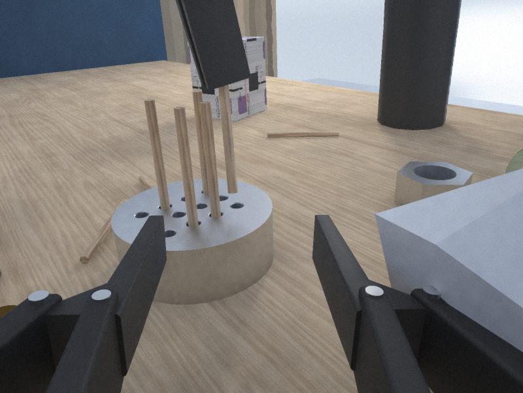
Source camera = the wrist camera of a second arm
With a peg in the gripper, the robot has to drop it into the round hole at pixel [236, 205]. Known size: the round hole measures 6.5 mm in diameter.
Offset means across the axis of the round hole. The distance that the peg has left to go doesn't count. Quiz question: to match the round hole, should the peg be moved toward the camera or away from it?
Away from it
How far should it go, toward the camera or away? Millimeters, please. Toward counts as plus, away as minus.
-8.5 mm
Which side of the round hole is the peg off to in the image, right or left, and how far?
Left, 1.4 mm
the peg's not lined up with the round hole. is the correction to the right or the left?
to the right
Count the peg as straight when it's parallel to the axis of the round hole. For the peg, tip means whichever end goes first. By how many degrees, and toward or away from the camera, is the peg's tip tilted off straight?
13 degrees, toward the camera.
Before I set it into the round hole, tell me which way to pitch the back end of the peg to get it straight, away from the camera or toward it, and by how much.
Toward the camera by 13°
